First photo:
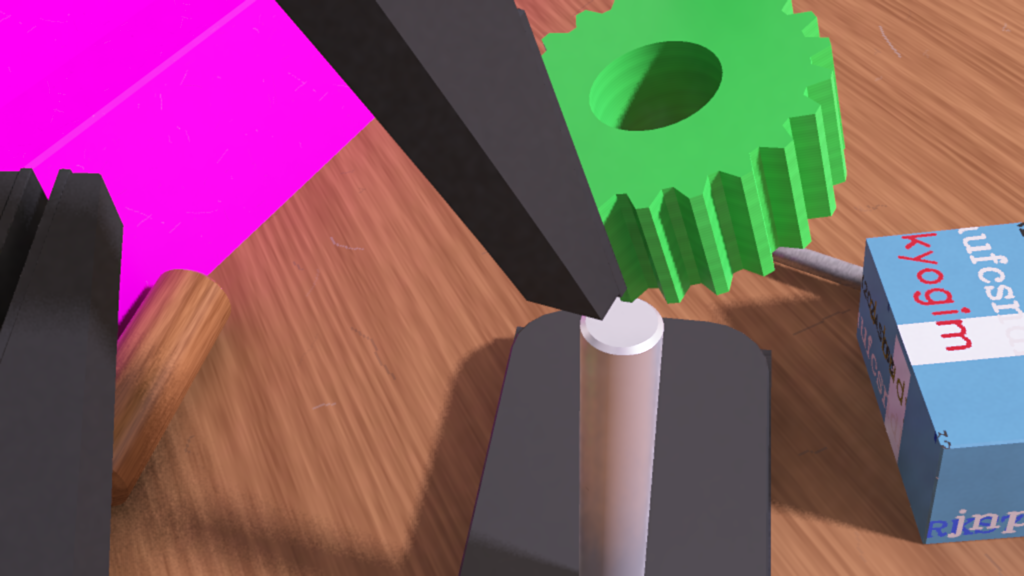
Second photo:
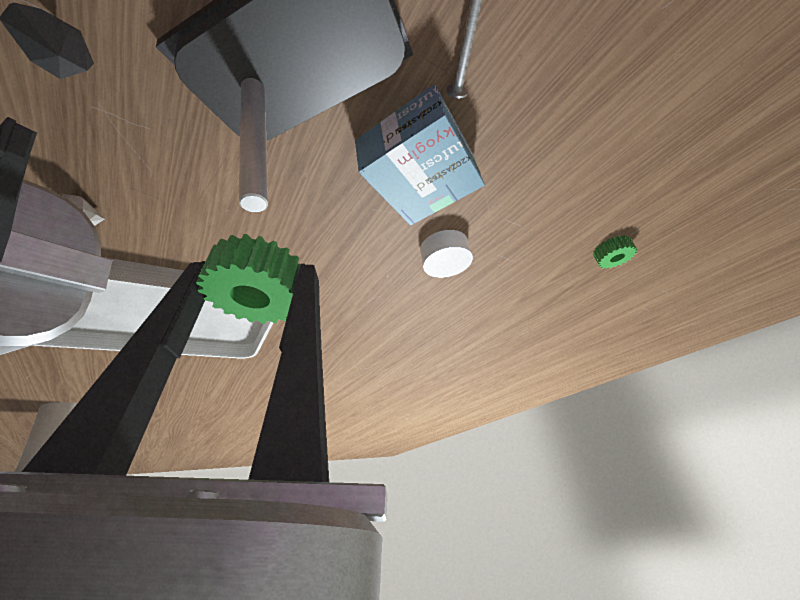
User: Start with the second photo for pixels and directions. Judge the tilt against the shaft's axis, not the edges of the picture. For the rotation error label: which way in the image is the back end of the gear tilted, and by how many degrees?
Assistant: Left, 15°
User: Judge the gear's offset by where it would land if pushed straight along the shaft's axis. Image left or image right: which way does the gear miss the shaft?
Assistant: Image right
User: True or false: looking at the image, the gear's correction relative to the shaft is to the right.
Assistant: False
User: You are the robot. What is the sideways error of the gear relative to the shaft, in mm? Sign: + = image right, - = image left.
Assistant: +2.0 mm
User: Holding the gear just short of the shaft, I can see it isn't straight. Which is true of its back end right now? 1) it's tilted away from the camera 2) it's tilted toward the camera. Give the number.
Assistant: 2
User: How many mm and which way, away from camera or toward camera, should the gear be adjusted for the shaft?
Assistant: 5.7 mm toward the camera.
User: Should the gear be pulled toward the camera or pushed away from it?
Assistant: pulled
